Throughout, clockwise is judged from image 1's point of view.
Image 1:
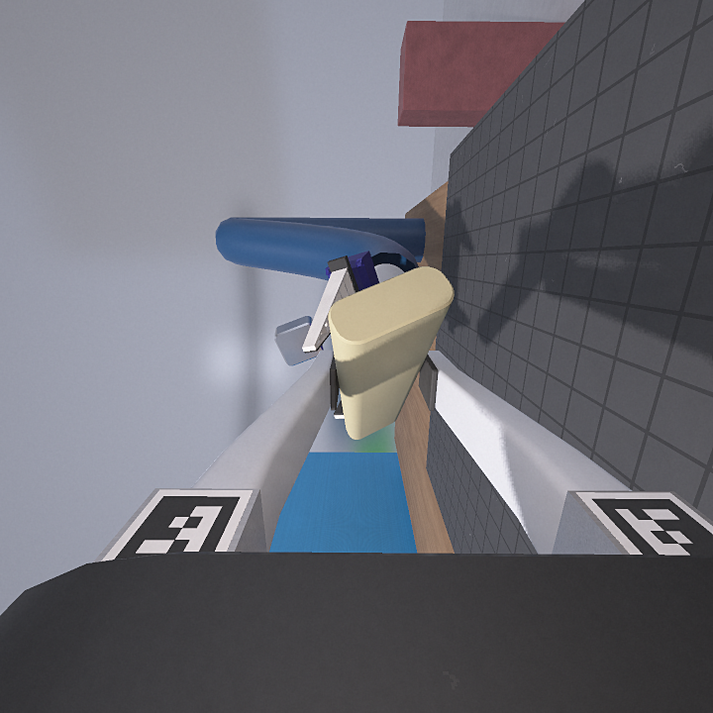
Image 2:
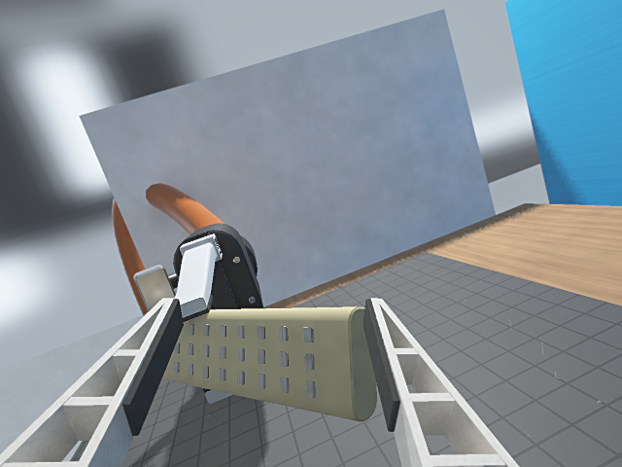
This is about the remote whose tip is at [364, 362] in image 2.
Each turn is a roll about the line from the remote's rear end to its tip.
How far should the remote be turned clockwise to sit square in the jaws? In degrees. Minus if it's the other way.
26.4
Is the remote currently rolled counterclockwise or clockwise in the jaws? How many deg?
26.4 degrees counterclockwise
